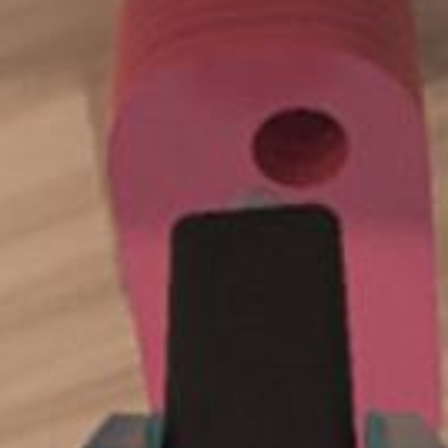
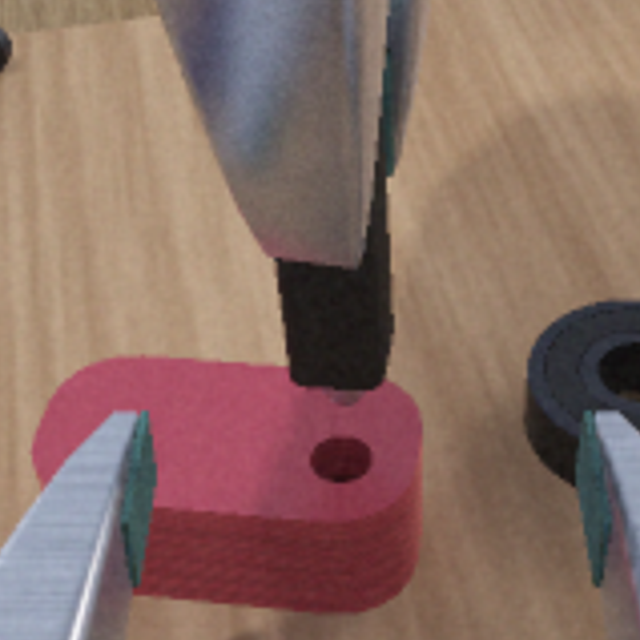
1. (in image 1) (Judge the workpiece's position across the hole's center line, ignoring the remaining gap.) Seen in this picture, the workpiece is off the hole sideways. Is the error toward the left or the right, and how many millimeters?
Toward the left, 3.8 mm
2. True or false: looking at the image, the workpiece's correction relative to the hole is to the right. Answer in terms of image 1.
True
